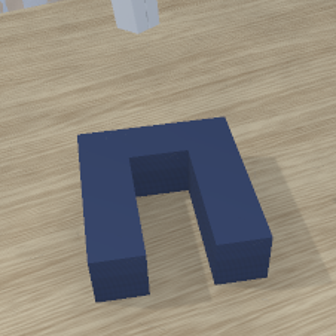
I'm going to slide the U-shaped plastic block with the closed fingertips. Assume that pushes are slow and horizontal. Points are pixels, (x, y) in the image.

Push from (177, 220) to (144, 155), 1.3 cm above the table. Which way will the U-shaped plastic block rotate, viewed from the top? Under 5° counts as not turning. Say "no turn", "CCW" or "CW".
no turn
